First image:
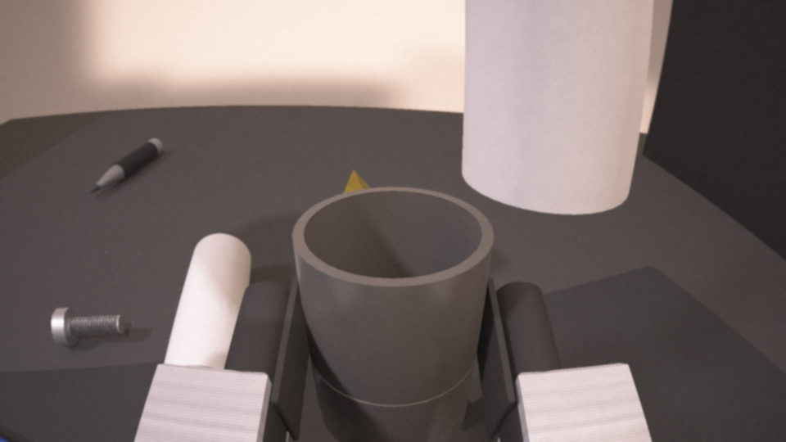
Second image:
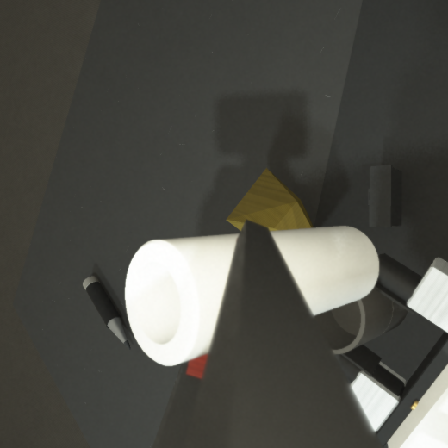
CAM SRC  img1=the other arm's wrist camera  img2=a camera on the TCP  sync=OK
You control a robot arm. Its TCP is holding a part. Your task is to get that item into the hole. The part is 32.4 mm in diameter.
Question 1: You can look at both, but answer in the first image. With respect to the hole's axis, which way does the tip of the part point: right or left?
Right
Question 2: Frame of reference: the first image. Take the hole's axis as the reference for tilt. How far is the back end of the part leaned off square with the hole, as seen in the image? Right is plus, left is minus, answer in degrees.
-2°
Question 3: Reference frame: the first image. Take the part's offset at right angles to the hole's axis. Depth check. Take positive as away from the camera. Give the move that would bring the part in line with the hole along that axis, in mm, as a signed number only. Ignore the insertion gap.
-7.0
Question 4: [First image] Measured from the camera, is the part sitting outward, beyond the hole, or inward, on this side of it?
Outward
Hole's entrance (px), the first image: (393, 226)
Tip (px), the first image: (546, 175)
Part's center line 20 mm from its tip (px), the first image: (555, 70)
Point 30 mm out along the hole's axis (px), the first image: (393, 66)
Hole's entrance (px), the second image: (328, 313)
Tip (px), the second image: (344, 263)
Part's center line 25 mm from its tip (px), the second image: (310, 270)
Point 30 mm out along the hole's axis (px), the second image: (289, 326)
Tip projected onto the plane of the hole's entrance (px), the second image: (355, 261)
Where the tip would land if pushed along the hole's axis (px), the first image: (538, 223)
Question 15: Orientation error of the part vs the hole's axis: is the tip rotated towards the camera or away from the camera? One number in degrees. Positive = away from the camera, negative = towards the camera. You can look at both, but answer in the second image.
-1
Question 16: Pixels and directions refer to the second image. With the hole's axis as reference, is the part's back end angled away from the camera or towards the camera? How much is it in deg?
1° away
